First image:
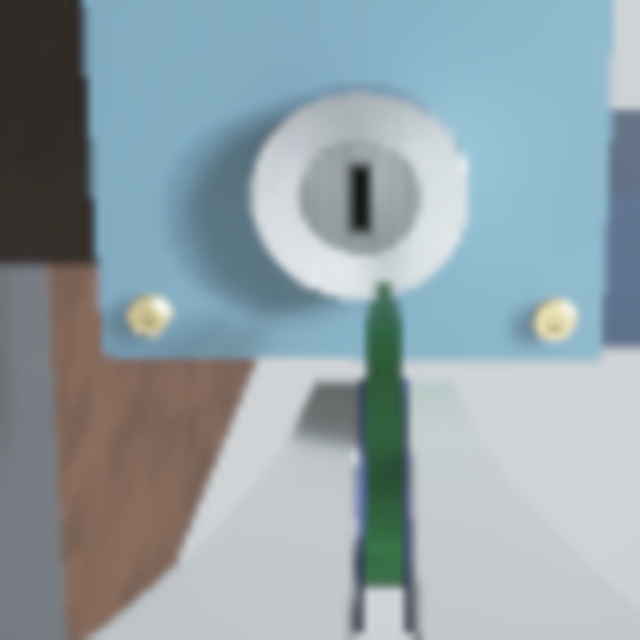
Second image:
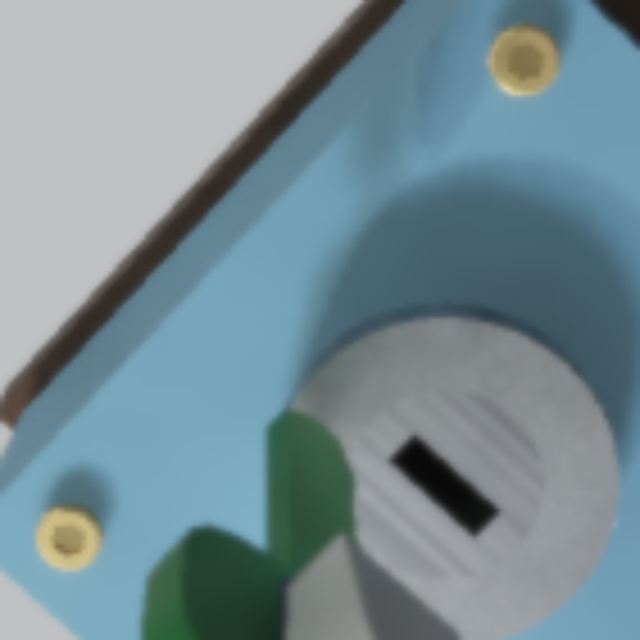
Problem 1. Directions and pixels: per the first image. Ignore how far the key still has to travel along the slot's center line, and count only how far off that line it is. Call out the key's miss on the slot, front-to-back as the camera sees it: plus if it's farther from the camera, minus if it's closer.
+8.9 mm
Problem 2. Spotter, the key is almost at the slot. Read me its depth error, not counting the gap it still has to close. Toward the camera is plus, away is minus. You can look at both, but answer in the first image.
-8.9 mm
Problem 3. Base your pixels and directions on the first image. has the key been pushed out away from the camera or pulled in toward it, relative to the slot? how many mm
pushed out away from the camera, 8.9 mm
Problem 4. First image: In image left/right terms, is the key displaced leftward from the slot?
No
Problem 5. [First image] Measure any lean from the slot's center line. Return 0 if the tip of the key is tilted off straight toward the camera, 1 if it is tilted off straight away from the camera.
1
